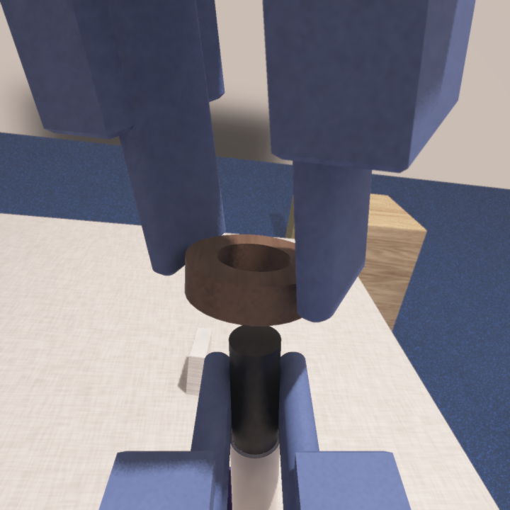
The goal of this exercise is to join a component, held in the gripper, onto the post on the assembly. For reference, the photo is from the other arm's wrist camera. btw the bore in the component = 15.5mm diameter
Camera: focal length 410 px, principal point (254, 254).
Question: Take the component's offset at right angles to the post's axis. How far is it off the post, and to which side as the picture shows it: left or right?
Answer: 0.8 mm to the left
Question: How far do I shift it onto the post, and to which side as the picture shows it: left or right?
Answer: 0.8 mm to the right
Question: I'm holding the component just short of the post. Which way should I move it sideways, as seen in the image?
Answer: Right.
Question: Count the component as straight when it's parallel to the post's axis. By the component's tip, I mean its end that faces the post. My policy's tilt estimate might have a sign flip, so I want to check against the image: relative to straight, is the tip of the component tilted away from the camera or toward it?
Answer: The tip is tilted toward the camera.
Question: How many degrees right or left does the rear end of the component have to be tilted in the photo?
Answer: 4.6° left.
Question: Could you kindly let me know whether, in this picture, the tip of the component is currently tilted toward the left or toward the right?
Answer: The tip is tilted toward the left.
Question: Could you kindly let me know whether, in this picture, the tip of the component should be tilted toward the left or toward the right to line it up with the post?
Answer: The tip should be tilted toward the right.
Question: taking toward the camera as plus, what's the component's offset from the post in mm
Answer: -1.2 mm
